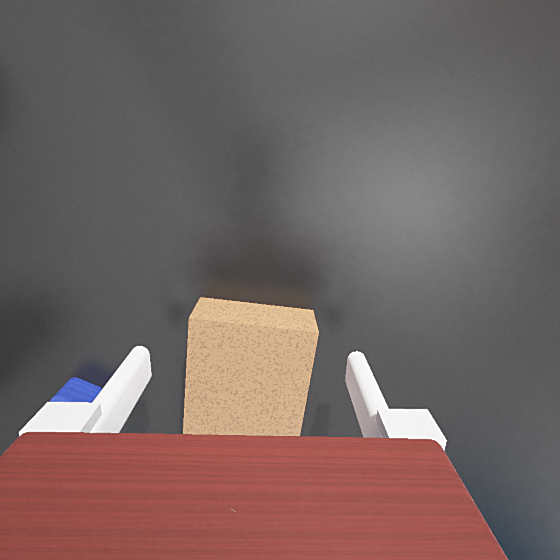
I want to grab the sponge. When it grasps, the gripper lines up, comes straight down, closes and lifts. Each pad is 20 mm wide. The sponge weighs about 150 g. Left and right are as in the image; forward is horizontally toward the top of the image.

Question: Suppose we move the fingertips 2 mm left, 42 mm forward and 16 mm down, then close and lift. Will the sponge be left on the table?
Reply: Yes.

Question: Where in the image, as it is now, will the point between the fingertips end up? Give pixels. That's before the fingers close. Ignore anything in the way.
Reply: (245, 278)

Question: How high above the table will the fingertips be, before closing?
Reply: 16 mm
